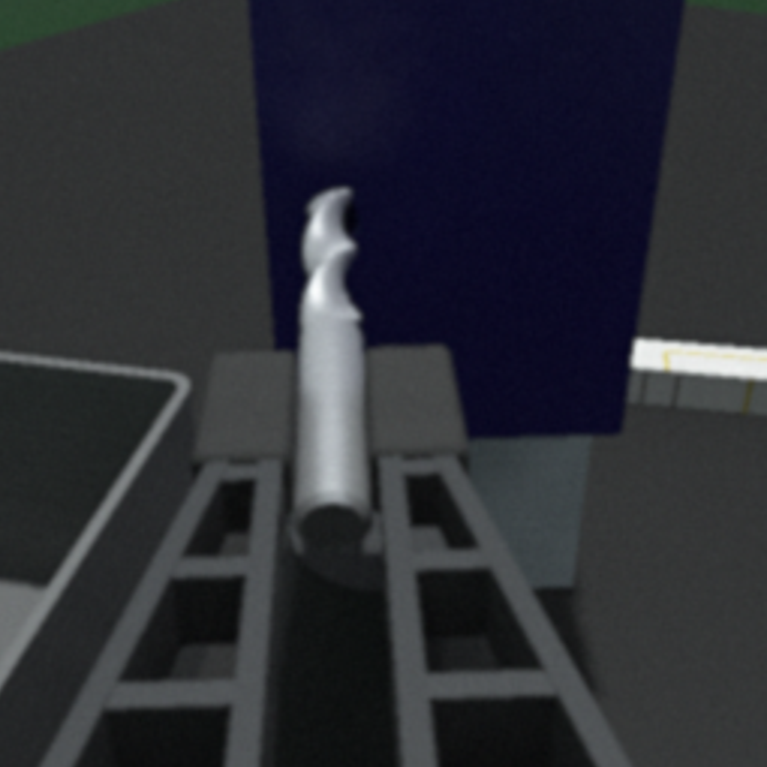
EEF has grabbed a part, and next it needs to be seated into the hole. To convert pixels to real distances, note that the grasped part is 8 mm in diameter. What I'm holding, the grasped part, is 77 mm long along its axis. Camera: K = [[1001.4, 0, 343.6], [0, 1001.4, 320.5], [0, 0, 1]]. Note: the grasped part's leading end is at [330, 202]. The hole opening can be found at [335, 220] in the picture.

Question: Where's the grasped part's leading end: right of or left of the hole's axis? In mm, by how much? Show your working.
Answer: Leading end at [330, 202], hole at [335, 220]
Gap along the axis ≈ 10.8 mm
Pushed straight in, it lands at [329, 176]
Its miss has a component of 4.8 px left
Scale that way ≈ 5.68 px/mm
Offset = 4.8 / 5.68 = 0.8 mm
Answer: Left, 0.8 mm

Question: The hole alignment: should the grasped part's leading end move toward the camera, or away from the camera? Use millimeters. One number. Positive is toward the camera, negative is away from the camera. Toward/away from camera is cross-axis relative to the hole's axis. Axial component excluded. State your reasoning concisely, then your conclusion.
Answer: Leading end at [330, 202], hole at [335, 220]
Gap along the axis ≈ 10.8 mm
Pushed straight in, it lands at [329, 176]
Its miss has a component of 43.8 px toward the camera
Scale that way ≈ 5.22 px/mm
Offset = 43.8 / 5.22 = 8.4 mm
Answer: -8.4

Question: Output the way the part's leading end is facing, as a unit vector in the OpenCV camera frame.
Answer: [-0.02, -0.52, 0.86]

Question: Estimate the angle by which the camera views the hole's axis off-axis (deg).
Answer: 25°

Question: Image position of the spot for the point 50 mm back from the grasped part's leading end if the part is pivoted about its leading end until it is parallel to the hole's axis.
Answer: [331, 373]

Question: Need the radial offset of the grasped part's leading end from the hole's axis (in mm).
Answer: 8.4 mm
